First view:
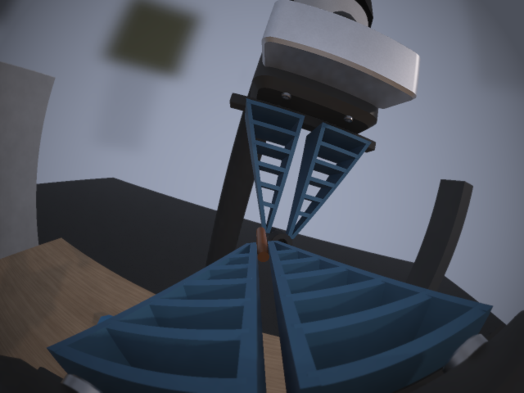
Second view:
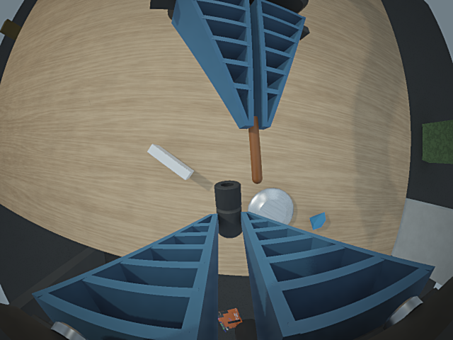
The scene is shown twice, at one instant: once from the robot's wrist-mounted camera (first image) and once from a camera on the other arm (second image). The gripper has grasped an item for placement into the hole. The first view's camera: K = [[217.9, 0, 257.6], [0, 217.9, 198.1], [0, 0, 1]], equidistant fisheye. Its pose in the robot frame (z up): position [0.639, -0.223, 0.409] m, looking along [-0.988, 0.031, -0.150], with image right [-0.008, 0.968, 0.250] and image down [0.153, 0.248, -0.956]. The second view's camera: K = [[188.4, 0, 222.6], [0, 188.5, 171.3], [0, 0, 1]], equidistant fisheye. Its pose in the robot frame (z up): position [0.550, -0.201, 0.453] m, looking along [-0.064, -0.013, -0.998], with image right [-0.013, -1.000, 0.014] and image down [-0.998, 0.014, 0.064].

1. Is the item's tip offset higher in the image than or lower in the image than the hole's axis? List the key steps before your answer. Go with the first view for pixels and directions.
Tip at (260, 229), hole at (281, 244)
Gap along the axis ≈ 0.7 mm
Pushed straight in, it lands at (260, 229)
Its miss has a component of 15.5 px up in the image
Scale that way ≈ 2.06 px/mm
Offset = 15.5 / 2.06 = 7.5 mm
Answer: Higher

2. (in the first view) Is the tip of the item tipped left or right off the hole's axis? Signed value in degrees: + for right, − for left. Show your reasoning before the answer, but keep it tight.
Tip at (260, 229)
20 mm back along its center line: (262, 248)
If it were straight, that would be at (266, 236)
The difference has a component of 3.5 px left
At about 2.61 px/mm, that's 3.5 / 2.61 = 1.3 mm
Its tail end leans asin(1.3 / 20) = 4° that way, so its tip points right
Answer: 4

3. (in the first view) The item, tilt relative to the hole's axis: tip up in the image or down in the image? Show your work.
Tip at (260, 229)
20 mm back along its center line: (262, 248)
If it were straight, that would be at (266, 236)
The difference has a component of 12.2 px down in the image
At about 2.56 px/mm, that's 12.2 / 2.56 = 4.8 mm
Its tail end leans asin(4.8 / 20) = 14° that way, so its tip points up in the image
Answer: Up

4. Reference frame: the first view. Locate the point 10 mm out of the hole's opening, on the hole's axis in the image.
(286, 249)

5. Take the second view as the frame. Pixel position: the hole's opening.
(227, 184)

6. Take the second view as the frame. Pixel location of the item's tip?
(257, 183)

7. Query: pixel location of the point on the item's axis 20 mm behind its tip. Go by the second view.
(253, 133)

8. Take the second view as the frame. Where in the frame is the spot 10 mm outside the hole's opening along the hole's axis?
(225, 160)

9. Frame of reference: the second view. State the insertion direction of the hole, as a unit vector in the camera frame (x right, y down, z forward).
[0.07, 0.97, 0.25]

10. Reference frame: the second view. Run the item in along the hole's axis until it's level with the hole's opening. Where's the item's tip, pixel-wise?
(257, 185)

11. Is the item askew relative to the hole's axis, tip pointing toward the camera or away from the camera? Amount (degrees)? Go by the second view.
Toward, 14 deg
